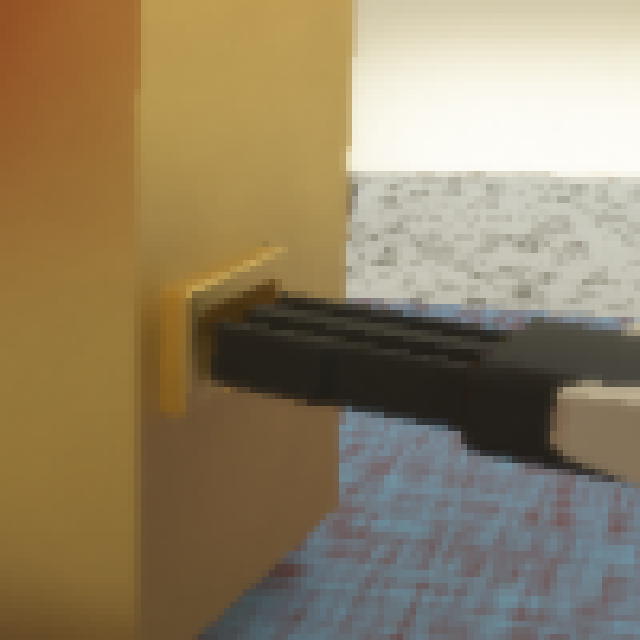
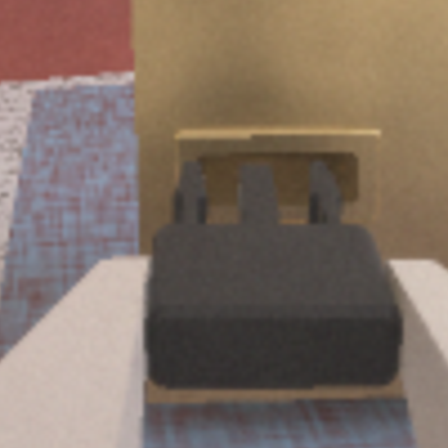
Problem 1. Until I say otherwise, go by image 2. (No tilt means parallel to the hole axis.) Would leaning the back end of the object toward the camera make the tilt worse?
No
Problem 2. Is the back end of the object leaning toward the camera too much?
No
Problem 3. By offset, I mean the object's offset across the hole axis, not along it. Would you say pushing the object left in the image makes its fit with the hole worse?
Yes
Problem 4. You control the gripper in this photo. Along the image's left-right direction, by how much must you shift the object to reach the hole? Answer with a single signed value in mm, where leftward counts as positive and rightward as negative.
-3.4 mm
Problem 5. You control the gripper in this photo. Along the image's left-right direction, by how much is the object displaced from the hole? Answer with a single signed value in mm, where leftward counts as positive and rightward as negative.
+3.4 mm
